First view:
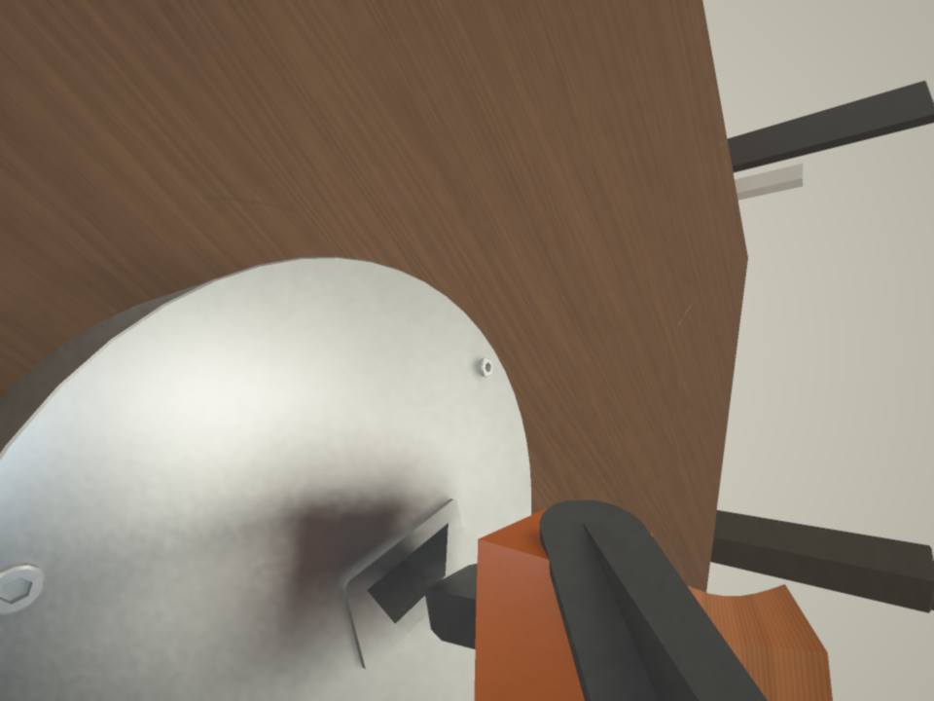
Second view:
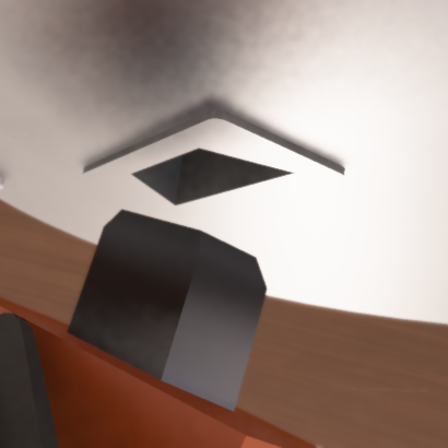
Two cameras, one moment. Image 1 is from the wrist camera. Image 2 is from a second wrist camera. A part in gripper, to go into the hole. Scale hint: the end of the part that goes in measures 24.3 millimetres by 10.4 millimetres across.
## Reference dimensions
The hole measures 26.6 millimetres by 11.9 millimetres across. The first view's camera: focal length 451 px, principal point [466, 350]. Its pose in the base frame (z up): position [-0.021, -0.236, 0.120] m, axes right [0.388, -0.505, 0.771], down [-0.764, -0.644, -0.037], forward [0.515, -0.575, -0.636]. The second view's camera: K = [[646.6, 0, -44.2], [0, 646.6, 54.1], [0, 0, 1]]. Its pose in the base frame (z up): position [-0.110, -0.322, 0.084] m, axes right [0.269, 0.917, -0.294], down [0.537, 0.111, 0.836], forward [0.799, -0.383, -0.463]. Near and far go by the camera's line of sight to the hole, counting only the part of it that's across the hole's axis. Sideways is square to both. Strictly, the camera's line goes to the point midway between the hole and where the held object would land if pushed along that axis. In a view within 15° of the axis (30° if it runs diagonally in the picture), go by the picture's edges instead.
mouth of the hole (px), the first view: [416, 576]
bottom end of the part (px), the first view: [447, 597]
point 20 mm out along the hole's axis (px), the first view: [485, 603]
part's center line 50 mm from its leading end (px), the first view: [703, 651]
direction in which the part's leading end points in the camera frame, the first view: [-0.89, 0.06, 0.44]
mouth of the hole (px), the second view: [195, 176]
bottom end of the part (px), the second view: [175, 229]
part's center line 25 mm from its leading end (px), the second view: [119, 406]
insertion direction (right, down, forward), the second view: [0.29, -0.84, 0.46]
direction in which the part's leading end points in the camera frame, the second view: [0.39, -0.88, 0.26]
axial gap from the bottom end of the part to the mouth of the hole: 9.1 mm
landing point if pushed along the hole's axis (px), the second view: [183, 170]
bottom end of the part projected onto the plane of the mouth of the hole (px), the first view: [418, 584]
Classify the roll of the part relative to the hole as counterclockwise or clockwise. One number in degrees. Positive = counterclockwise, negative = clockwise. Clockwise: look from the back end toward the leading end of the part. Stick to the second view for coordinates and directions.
-24
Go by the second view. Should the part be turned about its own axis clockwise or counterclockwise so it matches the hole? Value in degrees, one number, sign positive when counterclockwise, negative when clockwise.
24
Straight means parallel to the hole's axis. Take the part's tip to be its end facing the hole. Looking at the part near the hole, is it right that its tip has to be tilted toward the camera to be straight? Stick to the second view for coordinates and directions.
No
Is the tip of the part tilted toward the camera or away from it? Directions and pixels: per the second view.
toward
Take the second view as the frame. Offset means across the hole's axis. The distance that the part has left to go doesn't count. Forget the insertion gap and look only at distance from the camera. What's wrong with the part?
Too close to the camera.
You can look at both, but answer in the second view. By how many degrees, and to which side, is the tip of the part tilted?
9° to the right
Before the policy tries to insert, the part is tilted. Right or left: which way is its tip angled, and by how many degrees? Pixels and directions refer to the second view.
Right, 9 degrees
